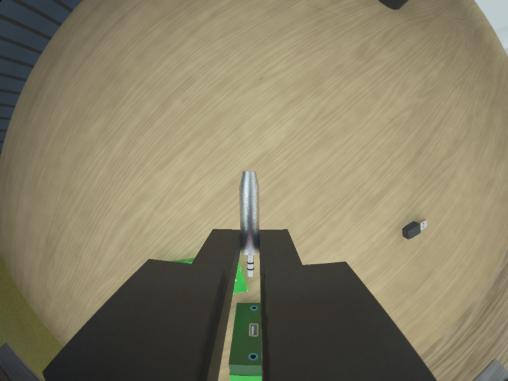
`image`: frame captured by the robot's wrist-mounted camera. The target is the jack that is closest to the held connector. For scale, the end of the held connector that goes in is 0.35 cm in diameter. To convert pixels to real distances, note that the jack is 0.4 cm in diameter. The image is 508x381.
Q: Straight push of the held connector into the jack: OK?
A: Yes. It's lined up and straight, so push it straight in.
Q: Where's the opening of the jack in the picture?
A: [253, 356]
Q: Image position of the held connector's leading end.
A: [250, 275]
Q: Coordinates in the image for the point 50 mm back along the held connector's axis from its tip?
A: [249, 174]
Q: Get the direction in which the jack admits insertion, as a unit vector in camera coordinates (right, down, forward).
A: [0.00, 0.99, 0.16]
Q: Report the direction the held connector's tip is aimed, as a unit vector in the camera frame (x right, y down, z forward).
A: [0.01, 0.99, 0.16]
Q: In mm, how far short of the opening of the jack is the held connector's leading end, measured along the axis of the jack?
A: 73.9 mm
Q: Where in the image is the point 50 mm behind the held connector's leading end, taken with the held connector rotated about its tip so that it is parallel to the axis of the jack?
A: [249, 174]
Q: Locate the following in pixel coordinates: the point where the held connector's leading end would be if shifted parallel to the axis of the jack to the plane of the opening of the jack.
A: [252, 356]
